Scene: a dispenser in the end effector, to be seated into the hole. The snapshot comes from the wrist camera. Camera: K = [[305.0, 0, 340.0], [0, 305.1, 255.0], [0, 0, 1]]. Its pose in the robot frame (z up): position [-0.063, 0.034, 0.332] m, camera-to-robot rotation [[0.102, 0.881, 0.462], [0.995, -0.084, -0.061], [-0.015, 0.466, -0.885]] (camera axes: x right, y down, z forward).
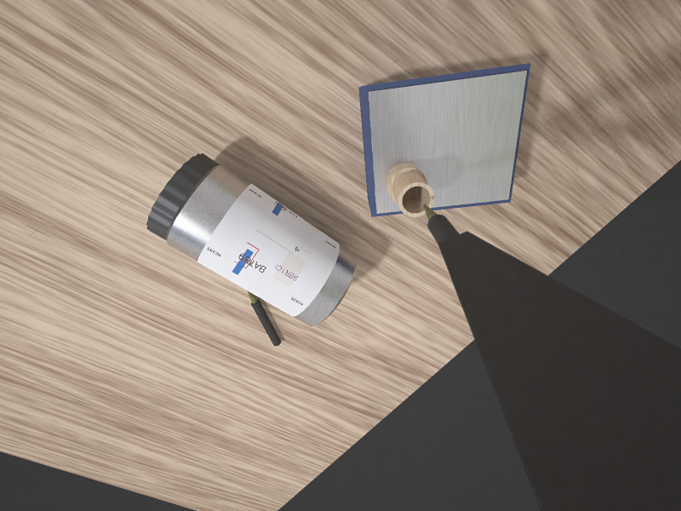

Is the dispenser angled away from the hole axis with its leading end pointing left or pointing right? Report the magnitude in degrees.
0°

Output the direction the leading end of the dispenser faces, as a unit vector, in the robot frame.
[0.00, 0.00, -1.00]

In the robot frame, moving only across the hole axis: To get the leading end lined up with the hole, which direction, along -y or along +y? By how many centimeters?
0.2 cm -y

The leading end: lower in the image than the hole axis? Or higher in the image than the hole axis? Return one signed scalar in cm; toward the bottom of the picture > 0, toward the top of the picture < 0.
0.0

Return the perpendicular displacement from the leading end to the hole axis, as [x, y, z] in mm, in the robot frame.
[-0.4, -2.3, 0.0]

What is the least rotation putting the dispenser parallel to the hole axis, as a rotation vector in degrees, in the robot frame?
[0, 0, 0]

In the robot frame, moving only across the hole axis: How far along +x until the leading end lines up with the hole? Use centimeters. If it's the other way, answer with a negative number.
0.0

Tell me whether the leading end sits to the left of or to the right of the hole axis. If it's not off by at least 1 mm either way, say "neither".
Right

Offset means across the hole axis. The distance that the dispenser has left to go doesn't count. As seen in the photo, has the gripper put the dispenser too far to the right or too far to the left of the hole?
It has put it too far to the right.

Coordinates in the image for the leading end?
(424, 205)

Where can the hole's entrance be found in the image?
(416, 200)

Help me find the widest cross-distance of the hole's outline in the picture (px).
29

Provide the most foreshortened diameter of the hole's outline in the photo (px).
26

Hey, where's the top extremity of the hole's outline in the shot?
(418, 186)

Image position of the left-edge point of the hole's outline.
(402, 200)

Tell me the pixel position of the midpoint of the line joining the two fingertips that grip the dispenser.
(460, 259)

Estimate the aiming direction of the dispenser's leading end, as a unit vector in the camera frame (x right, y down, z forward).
[0.02, -0.47, 0.89]

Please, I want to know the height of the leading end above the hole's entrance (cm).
0.7

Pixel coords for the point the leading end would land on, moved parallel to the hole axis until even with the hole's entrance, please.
(421, 200)
